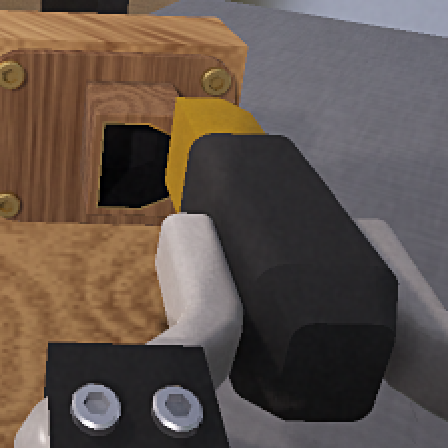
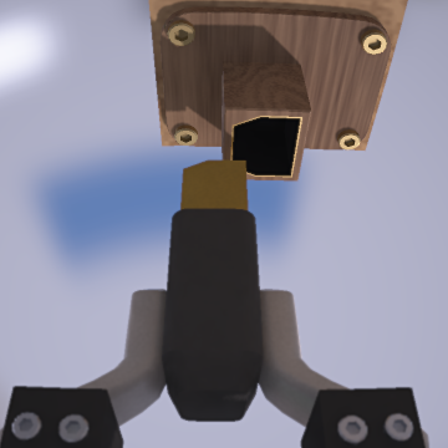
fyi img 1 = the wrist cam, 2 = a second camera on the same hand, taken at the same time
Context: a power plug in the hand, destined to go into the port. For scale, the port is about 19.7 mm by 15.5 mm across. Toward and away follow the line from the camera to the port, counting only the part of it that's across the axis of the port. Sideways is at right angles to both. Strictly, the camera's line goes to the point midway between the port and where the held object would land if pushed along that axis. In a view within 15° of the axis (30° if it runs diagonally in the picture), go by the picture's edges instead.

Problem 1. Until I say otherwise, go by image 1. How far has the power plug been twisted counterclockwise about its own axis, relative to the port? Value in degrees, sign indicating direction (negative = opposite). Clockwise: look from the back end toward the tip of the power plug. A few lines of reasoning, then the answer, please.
Across its tip, its midline runs from (170, 140) to (244, 142)
Matched to the port, that would run from (170, 140) to (244, 142)
So it's rolled about 0°
So: 0

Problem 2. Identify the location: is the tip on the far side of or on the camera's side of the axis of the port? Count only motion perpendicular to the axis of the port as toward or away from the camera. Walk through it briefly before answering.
Image 1: tip at (207, 141), port at (137, 167)
Image 2: tip at (213, 188), port at (264, 147)
Let g be the gap along the axis, d the offset away from image 1's camera, and s the offset to the right in image 1
s ≈ 15.2 mm
In image 1 it looks -0.8 mm out along the axis: 0.49 g + 0.87 d - 0.09 s = -0.8
In image 2 it looks 8.9 mm out along the axis: 0.68 g - 0.69 d + 0.24 s = 8.9
Solving: g = 5.3 mm, d = -2.4 mm
So: camera's side

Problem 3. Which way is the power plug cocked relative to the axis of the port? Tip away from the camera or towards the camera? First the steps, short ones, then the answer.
If it were straight, the power plug would be seen about 29° from end-on
It's seen about 33° from end-on
Its back end leans 33 - 29 = 4° away from the camera, so its tip points towards the camera
So: towards
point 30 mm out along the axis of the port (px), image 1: (165, 249)
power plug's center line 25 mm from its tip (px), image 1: (246, 214)
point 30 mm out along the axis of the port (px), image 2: (273, 245)
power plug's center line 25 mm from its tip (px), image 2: (213, 266)
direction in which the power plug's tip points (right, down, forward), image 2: [0.02, -0.84, 0.54]
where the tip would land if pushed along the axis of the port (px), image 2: (213, 172)
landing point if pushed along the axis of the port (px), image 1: (200, 129)
